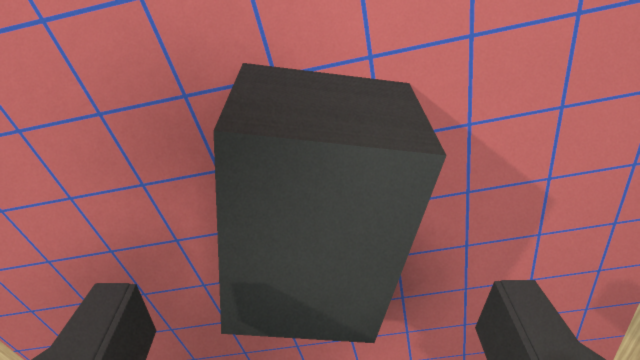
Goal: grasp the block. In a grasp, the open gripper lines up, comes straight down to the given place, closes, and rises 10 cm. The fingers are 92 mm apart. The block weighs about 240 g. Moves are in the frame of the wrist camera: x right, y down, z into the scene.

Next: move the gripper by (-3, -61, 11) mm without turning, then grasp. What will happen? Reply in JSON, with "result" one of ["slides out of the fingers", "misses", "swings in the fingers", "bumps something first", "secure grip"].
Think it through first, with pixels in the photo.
Open fingertips: (154, 92) and (457, 91)
Their height above the table: 24 mm
Way in: clear.
The fingers overlap it by 25 mm from their tips.
Width at the pads: 60 mm
Once gripped, the pads press on it head-on.
Weight: about 240 g
Center of mass: (312, 211), 43 mm horizontally from the middle of where it's gripped
The pads can hold that.
Answer: {"result": "secure grip"}

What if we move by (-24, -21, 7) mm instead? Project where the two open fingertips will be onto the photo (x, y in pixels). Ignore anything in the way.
(75, 227) and (391, 225)

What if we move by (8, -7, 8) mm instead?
(187, 274) and (498, 272)

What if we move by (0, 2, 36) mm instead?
(191, 279) and (442, 277)
